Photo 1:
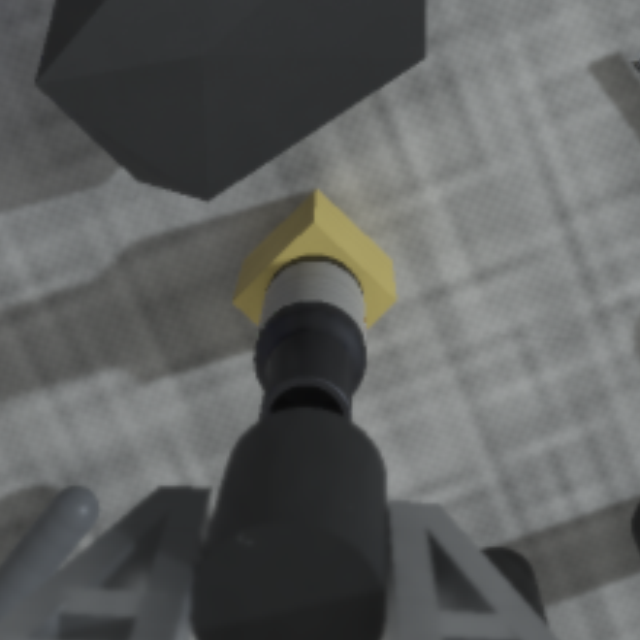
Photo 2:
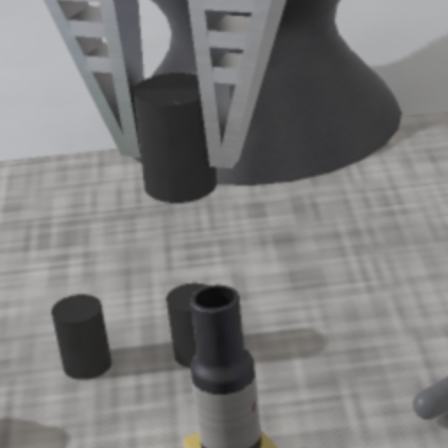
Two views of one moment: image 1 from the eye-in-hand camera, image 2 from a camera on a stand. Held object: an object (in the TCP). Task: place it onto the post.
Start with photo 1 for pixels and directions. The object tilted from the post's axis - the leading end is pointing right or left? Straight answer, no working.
right
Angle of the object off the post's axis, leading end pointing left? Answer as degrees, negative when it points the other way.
-2
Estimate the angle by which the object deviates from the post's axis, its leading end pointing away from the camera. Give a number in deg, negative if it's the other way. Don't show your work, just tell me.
0
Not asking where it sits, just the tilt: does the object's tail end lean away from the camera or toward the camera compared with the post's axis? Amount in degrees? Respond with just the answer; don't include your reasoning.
0°
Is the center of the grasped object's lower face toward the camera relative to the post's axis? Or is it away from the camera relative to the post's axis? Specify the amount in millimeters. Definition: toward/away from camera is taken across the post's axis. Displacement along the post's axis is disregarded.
9.2 mm toward
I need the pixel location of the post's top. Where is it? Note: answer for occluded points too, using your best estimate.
(305, 420)
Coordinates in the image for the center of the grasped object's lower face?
(306, 481)
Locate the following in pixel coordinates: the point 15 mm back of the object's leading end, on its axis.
(294, 564)
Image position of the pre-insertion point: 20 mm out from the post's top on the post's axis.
(300, 497)
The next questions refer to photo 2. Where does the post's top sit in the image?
(214, 297)
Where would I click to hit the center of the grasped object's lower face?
(180, 185)
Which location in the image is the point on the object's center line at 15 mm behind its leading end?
(175, 121)
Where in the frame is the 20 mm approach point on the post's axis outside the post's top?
(206, 223)
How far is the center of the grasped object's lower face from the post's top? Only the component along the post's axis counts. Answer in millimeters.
34.2 mm
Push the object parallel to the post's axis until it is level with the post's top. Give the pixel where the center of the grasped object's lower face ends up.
(197, 318)
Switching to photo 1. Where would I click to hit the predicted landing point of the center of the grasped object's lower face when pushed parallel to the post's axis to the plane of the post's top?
(314, 351)
